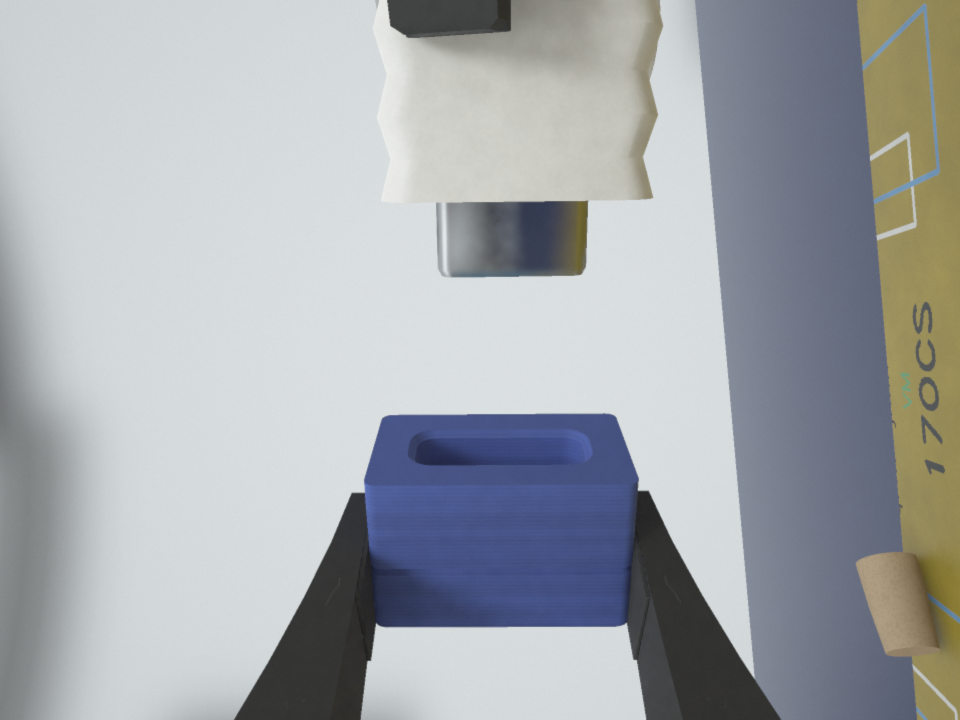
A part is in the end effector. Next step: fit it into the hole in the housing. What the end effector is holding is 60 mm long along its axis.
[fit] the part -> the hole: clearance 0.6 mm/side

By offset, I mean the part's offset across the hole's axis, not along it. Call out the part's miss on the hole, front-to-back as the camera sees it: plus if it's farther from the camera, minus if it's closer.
+19.0 mm
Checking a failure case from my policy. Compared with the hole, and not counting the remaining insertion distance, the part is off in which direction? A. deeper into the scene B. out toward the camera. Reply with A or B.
A
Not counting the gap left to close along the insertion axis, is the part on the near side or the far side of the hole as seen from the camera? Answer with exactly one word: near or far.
far
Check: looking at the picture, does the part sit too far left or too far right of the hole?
Too far right
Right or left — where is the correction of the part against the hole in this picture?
Left
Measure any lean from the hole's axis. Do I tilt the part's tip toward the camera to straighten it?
No.
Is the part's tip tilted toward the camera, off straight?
Yes.
